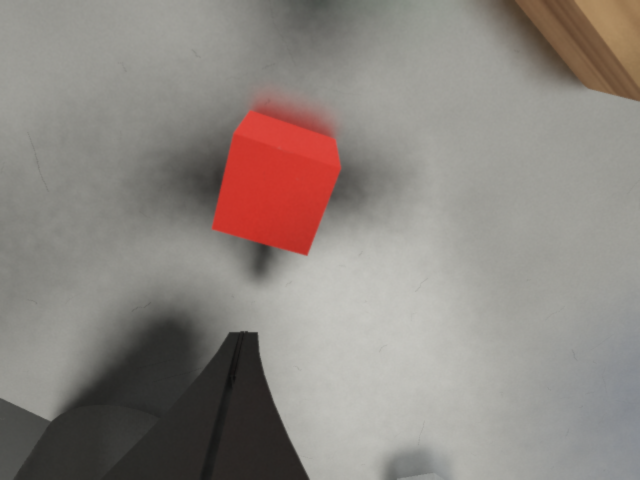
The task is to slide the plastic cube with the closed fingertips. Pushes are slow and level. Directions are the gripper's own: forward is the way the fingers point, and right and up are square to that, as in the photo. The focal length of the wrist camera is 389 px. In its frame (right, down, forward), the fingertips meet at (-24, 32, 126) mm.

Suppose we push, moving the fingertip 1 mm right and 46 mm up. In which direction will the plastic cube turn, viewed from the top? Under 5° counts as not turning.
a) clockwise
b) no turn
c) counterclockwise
a

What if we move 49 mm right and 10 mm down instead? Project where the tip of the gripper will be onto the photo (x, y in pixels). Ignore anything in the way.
(392, 359)

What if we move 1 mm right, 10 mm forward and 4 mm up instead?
(252, 308)
